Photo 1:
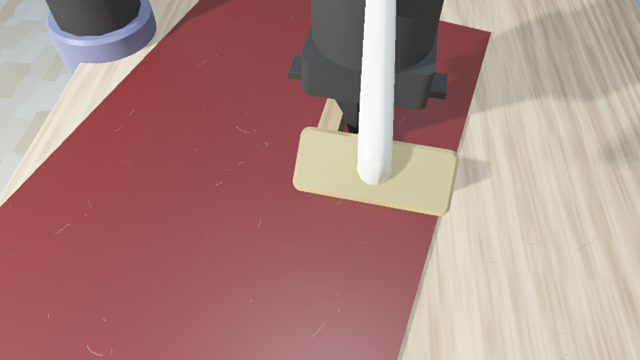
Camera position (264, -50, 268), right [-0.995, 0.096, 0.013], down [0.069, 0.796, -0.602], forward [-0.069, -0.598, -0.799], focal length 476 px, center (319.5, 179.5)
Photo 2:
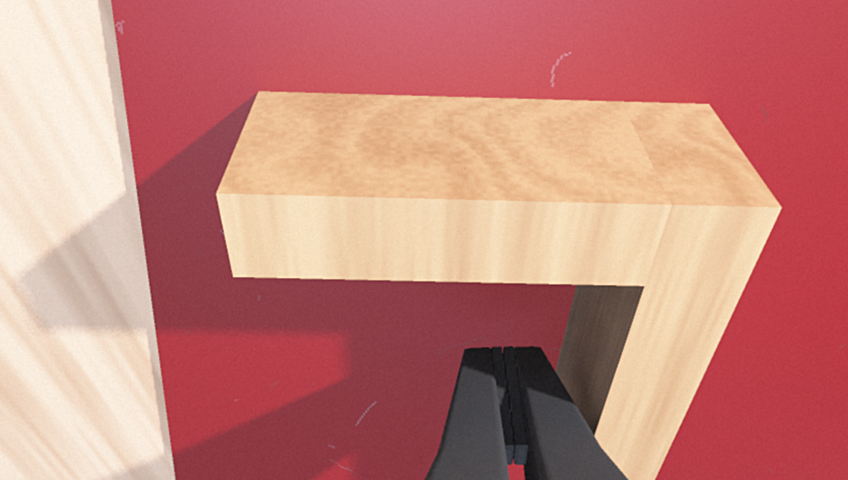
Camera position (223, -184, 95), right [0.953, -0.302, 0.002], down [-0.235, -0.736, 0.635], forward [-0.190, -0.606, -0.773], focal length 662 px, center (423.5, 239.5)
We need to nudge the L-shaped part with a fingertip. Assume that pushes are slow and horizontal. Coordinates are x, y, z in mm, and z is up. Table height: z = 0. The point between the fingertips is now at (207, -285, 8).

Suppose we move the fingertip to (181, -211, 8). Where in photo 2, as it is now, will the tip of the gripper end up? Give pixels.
(193, 55)

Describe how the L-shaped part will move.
It slides, and turns clockwise by about 25° (seen from above).
